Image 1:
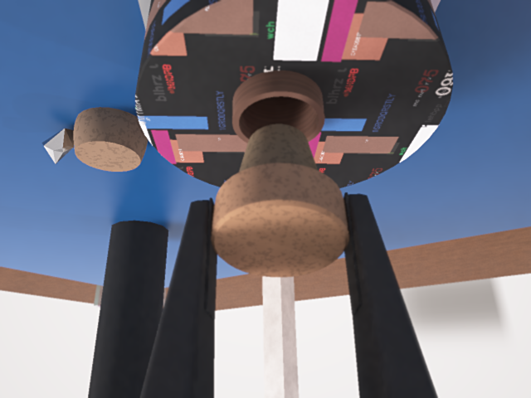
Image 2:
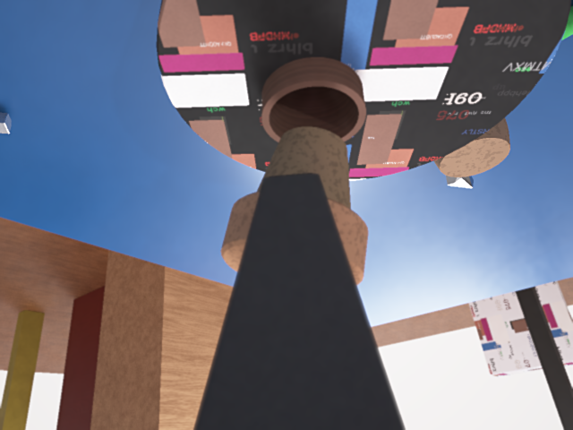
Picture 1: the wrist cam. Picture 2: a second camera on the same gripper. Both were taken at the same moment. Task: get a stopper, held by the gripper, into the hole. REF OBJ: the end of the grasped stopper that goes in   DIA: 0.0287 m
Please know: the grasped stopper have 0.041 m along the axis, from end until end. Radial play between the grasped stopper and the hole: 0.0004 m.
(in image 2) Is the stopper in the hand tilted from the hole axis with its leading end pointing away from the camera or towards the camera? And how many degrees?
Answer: 1° towards

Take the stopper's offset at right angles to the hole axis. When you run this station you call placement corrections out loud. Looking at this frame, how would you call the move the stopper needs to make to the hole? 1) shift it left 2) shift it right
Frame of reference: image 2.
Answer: 2

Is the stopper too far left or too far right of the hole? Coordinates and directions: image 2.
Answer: left

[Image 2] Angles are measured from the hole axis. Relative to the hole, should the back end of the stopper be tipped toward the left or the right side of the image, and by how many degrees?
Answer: Toward the right side, 12 degrees

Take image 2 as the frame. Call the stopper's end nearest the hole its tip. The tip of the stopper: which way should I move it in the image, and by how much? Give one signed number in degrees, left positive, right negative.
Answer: 12°
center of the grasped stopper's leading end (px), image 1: (278, 147)
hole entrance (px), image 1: (278, 123)
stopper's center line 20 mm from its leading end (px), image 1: (278, 190)
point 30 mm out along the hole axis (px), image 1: (281, 194)
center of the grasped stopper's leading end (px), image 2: (313, 148)
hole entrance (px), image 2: (313, 118)
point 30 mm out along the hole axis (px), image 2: (318, 197)
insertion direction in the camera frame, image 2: [-0.02, -0.88, 0.47]
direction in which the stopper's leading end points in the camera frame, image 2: [0.18, -0.89, 0.42]
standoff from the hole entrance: 11.3 mm
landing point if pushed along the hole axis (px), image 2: (311, 120)
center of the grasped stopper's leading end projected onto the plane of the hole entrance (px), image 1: (276, 122)

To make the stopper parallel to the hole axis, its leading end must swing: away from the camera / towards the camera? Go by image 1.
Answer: towards
